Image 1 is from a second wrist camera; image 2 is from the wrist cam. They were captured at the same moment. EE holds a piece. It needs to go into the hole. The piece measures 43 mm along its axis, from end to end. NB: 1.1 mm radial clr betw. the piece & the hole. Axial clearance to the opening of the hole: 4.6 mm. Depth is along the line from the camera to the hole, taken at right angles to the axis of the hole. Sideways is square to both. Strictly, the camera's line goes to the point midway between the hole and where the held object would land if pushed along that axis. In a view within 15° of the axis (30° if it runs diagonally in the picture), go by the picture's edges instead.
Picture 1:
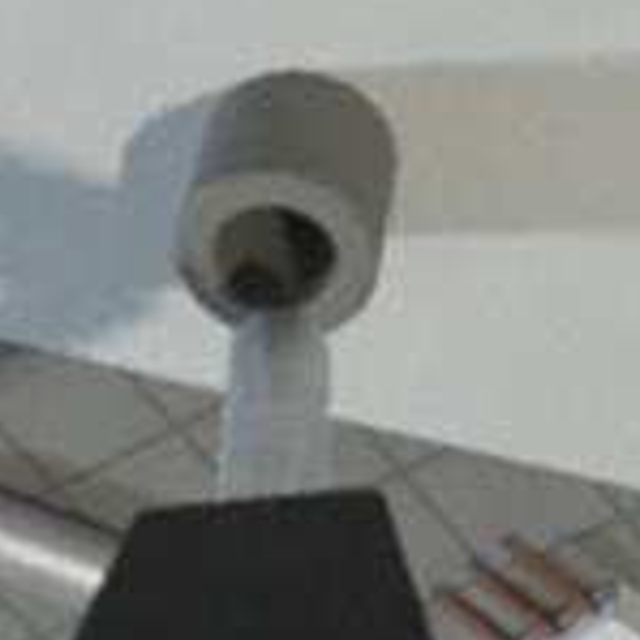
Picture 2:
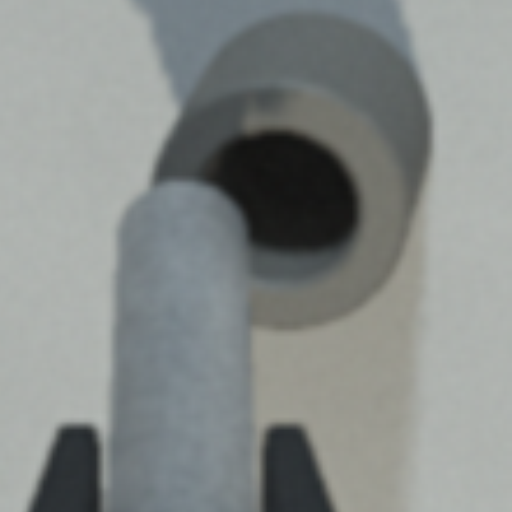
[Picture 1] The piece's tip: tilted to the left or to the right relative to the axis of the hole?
left
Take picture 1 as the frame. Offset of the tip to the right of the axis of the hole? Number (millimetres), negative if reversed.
2.0
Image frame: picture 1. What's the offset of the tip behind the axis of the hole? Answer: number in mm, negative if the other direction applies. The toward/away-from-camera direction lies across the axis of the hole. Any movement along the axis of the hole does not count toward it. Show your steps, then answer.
Picture 1: tip at (279, 348), hole at (275, 261)
Picture 2: tip at (181, 231), hole at (277, 209)
Let g be the gap along the axis, d the offset away from picture 1's camera, and s the offset to the right in picture 1
s ≈ 2.0 mm
In picture 1 it looks 6.9 mm out along the axis: 0.6 g + 0.8 d - 0.01 s = 6.9
In picture 2 it looks -5.1 mm across the axis (right is positive): -1.0 d + 0.04 s = -5.1
Solving: g = 4.6 mm, d = 5.2 mm
So: 5.2
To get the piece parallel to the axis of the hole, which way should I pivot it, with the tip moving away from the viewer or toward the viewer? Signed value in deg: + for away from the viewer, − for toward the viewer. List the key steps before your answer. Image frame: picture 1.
If it were straight, the piece would be seen about 39° from end-on
It's seen about 27° from end-on
Its rear end leans 39 - 27 = 12° toward the viewer, so its tip points away from the viewer
So: -12
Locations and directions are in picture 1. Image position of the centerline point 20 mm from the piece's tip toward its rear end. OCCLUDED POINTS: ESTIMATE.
(274, 467)
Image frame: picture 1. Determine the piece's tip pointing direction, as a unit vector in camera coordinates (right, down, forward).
[0.02, -0.54, 0.84]
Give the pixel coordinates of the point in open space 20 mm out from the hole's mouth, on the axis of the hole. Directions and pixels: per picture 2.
(226, 327)
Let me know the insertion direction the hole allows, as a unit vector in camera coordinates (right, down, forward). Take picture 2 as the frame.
[0.18, -0.48, 0.86]
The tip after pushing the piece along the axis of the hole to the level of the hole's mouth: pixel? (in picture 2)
(194, 206)
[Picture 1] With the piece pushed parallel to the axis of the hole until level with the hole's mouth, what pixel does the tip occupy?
(287, 314)
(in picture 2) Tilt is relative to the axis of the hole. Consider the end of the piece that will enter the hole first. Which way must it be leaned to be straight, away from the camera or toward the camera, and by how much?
Away from the camera, 3°
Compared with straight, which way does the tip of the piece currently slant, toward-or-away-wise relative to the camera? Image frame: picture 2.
Toward the camera
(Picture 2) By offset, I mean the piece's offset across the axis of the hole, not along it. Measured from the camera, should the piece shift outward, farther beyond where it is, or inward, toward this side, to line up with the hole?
Inward
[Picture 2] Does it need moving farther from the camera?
No.
